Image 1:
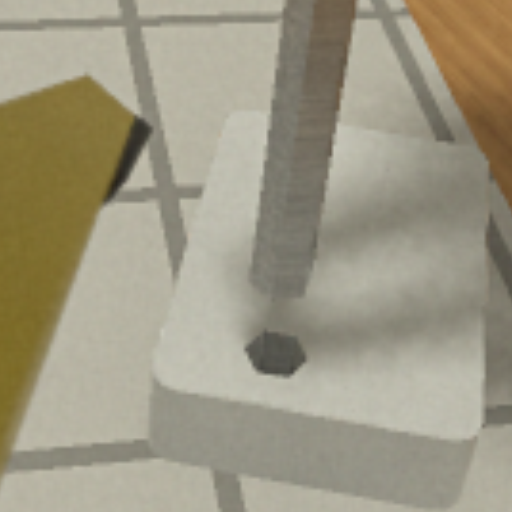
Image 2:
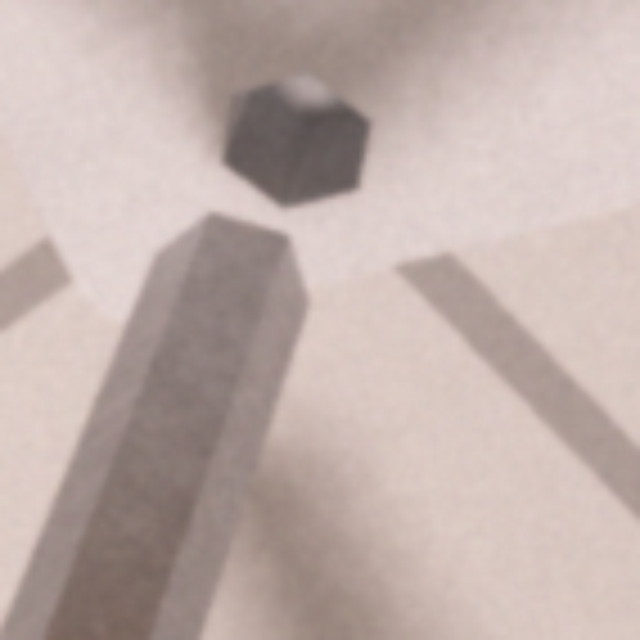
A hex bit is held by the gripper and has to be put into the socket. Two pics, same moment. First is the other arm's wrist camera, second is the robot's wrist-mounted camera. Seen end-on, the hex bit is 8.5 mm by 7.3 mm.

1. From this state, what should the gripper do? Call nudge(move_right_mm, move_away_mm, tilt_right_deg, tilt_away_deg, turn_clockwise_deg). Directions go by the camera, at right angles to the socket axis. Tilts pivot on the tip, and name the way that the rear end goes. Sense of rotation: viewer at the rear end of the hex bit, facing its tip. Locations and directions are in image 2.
nudge(0.6, -0.5, 0, 0, 23)
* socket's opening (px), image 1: (276, 354)
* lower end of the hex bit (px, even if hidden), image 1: (280, 282)
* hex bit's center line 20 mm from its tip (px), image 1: (297, 164)
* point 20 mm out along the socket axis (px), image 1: (290, 247)
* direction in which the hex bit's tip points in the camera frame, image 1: [-0.09, 0.78, 0.62]
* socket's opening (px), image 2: (295, 142)
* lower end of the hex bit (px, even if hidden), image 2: (234, 273)
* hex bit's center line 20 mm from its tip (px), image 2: (153, 492)
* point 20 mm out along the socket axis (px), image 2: (223, 335)
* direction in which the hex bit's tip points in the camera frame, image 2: [0.36, -0.56, 0.75]
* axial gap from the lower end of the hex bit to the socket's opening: 13.6 mm
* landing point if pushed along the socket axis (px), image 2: (282, 146)
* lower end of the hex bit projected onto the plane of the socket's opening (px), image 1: (270, 353)
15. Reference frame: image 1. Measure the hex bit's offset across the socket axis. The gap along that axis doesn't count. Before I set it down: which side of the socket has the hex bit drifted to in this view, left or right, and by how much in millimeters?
Left, 0.8 millimeters
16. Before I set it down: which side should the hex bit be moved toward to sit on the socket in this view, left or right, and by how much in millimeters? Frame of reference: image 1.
Right, 0.8 millimeters
